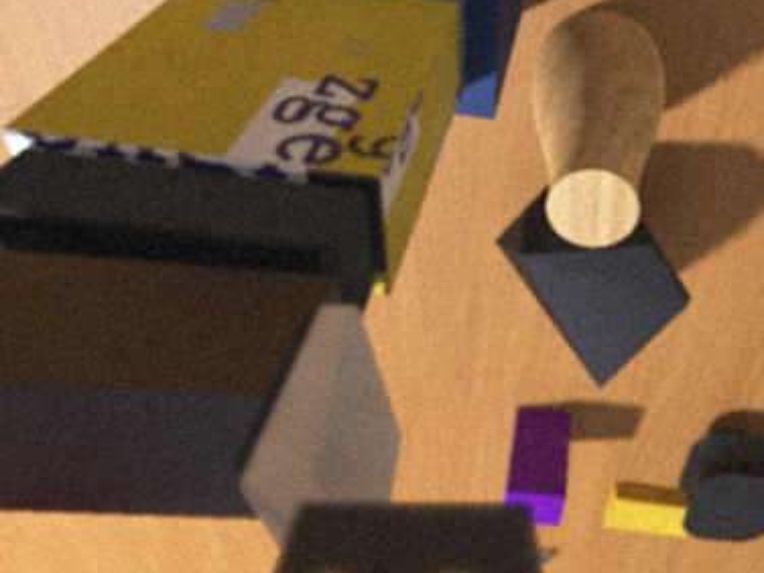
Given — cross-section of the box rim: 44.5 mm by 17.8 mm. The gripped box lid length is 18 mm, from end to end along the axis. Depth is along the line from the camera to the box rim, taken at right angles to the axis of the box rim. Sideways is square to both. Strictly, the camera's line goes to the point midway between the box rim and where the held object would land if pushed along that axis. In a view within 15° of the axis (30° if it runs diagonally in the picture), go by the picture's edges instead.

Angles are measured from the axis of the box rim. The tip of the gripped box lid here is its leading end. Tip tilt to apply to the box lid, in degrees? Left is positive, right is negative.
-2°

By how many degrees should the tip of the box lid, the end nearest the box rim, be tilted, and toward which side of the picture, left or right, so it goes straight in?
2° to the right

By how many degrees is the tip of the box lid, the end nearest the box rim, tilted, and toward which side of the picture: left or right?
2° to the left

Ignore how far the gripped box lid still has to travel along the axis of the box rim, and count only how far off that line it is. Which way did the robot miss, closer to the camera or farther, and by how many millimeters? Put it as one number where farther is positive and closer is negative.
-2 mm

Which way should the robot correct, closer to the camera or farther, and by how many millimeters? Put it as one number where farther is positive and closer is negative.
+2 mm

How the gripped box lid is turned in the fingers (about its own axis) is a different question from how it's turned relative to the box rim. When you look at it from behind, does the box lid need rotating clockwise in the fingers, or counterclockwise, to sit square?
counterclockwise

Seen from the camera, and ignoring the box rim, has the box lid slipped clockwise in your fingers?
Yes

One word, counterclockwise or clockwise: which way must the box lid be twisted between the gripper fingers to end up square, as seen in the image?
counterclockwise
